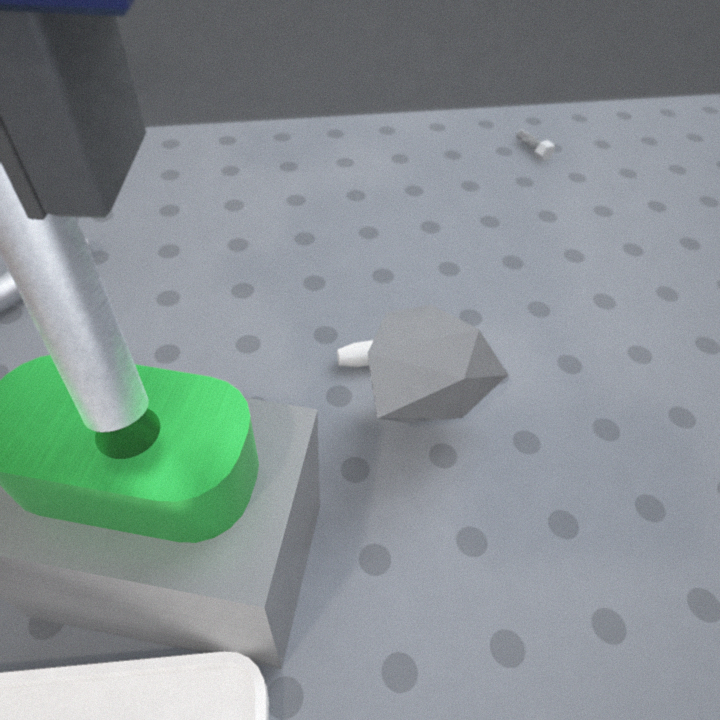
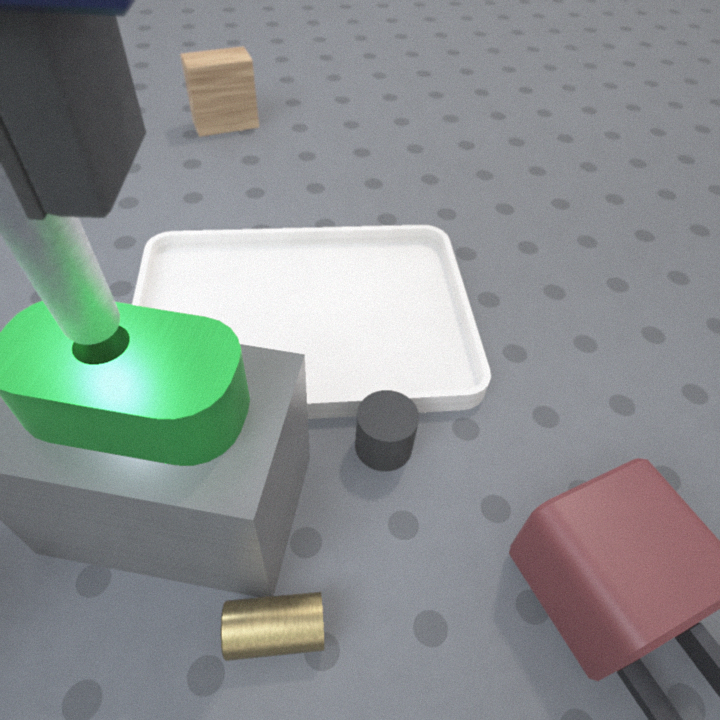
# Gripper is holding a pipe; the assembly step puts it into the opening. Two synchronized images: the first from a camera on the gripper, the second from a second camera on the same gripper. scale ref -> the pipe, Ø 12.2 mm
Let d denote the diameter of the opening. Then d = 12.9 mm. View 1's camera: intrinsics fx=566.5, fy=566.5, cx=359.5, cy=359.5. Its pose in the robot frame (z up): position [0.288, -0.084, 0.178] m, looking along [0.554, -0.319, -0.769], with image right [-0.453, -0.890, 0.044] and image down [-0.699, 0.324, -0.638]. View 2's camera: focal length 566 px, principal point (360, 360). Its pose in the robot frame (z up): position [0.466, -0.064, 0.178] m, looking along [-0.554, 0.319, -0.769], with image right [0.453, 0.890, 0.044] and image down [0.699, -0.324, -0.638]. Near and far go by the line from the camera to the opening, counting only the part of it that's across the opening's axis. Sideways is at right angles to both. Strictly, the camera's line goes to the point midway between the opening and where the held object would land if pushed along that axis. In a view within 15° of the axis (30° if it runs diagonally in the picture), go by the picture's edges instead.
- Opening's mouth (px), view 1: (128, 431)
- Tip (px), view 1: (116, 409)
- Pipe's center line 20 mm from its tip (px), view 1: (78, 323)
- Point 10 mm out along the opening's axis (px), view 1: (113, 403)
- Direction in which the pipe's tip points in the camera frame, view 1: [0.07, 0.80, 0.60]
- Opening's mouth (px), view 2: (101, 343)
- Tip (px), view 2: (90, 319)
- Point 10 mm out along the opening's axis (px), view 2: (86, 313)
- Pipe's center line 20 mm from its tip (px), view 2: (62, 266)
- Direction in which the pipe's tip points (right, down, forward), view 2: [-0.15, 0.44, 0.89]
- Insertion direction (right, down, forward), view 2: [-0.04, 0.64, 0.77]
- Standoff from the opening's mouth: 8 mm
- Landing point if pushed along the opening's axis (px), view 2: (101, 343)
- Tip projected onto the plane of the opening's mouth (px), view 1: (127, 431)

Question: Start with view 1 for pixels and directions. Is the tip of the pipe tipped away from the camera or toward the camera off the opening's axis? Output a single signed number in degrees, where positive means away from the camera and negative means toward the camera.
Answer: -15

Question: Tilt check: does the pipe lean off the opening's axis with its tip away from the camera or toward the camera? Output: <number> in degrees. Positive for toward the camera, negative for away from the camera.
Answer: 15
